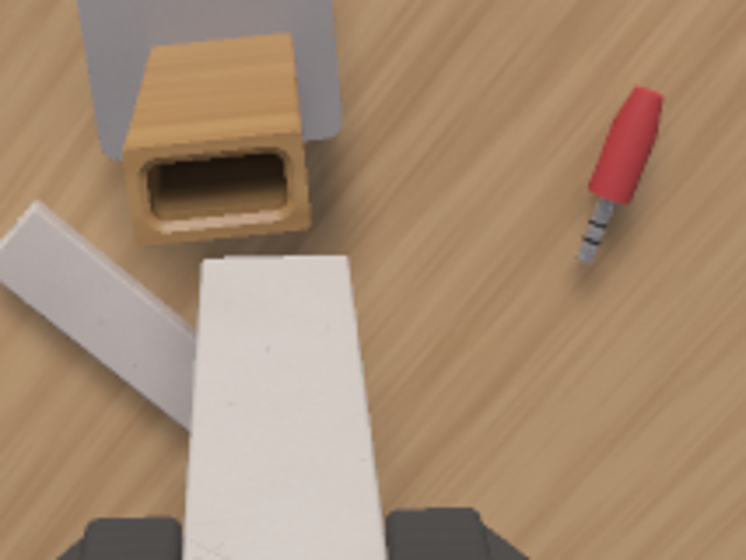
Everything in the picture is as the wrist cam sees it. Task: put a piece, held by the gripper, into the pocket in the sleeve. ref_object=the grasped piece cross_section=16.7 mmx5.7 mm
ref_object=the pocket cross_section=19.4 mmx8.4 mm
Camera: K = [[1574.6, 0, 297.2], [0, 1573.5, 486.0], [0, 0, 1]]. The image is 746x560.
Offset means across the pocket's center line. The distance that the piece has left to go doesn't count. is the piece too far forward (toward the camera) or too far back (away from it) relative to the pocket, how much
too far forward, 2.8 mm
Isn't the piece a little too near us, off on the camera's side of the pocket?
Yes
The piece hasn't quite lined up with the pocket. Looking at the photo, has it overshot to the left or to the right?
It has overshot to the right.
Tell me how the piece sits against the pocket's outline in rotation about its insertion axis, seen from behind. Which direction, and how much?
Clockwise, 4 degrees
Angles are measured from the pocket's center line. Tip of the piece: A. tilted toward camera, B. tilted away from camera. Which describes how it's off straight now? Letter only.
A
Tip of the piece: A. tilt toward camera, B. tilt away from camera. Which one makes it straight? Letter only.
B
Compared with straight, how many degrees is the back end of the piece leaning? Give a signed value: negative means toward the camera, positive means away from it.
+4°
